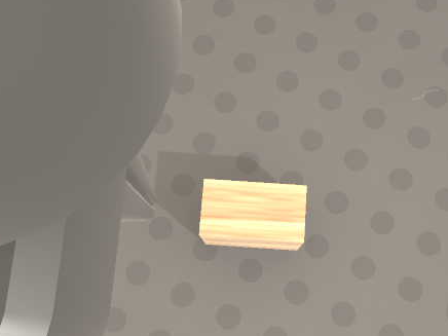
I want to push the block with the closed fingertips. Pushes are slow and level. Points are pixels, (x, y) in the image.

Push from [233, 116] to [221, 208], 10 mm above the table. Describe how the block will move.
It slides, and turns counterclockwise by about 35° (seen from above).
